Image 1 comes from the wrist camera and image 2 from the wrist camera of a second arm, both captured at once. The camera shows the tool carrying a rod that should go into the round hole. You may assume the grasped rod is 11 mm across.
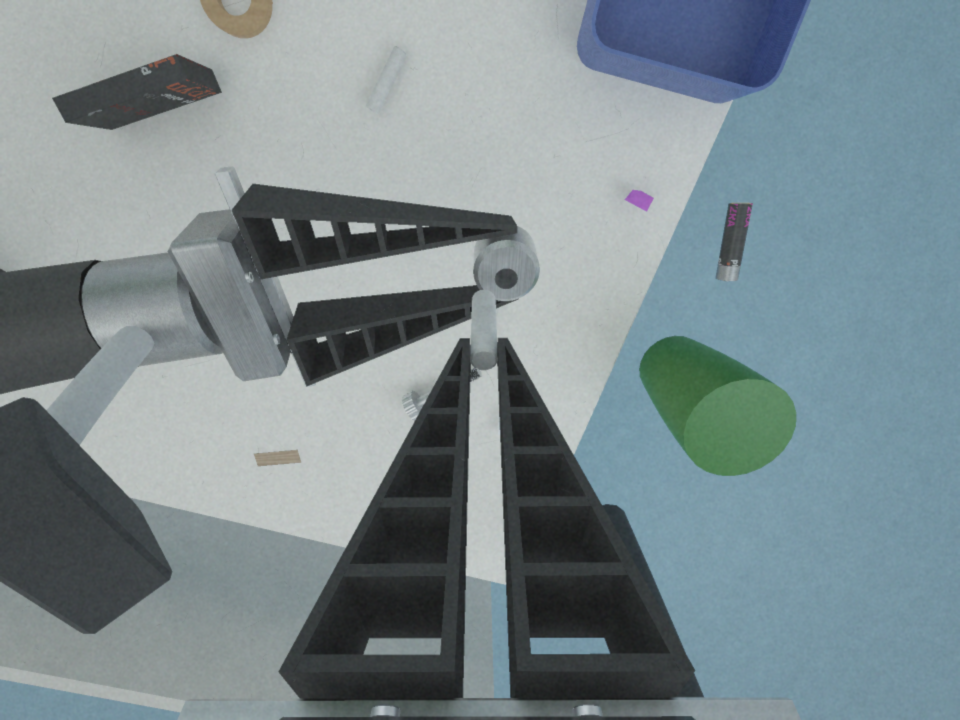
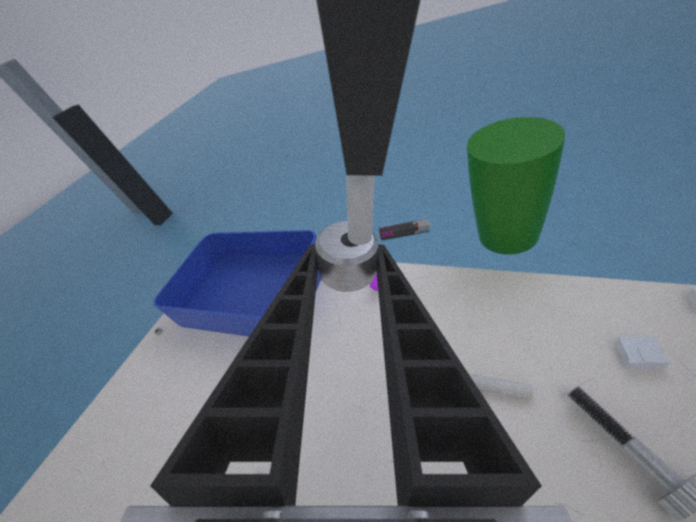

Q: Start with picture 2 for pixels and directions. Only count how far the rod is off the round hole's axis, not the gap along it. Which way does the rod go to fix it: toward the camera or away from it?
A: Away from the camera, 11 mm.

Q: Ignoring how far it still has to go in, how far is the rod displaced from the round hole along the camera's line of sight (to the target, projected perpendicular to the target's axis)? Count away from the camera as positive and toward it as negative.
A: -11 mm

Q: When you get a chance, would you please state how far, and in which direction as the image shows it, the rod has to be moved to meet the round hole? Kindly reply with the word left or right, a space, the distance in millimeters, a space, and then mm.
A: left 4 mm
